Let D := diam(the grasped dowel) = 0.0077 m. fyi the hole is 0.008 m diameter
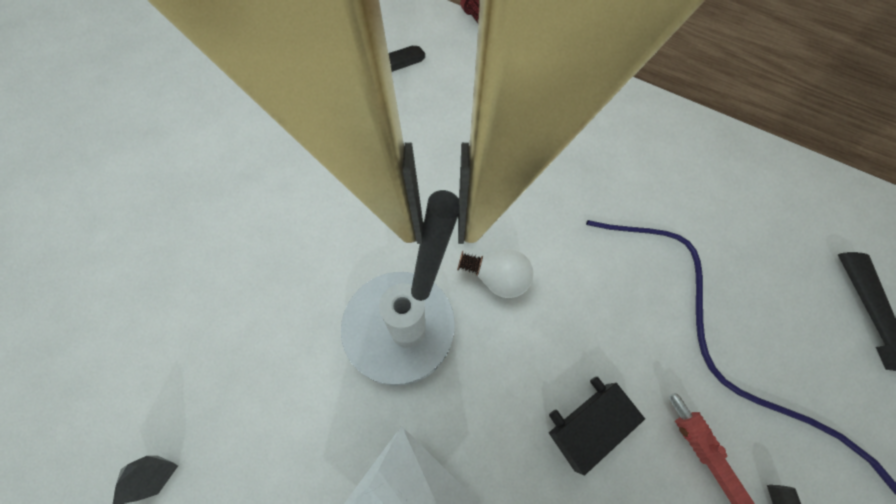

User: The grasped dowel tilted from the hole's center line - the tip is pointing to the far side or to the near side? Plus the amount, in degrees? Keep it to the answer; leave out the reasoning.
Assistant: 1.2 degrees to the far side
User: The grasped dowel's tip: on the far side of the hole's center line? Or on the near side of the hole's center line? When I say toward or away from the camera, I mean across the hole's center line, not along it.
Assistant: near side
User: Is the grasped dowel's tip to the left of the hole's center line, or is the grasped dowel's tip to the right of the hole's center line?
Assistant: right
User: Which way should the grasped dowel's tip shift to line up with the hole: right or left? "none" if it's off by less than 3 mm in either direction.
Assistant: left
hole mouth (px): [402, 304]
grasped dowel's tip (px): [420, 291]
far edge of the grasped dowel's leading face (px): [419, 282]
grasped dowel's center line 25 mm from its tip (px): [427, 266]
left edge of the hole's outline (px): [393, 306]
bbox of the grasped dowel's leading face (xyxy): [410, 282, 430, 300]
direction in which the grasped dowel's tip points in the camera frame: [-0.17, 0.43, 0.89]
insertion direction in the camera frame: [-0.06, 0.43, 0.90]
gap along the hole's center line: 19.9 mm
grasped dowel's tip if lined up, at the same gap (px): [398, 290]
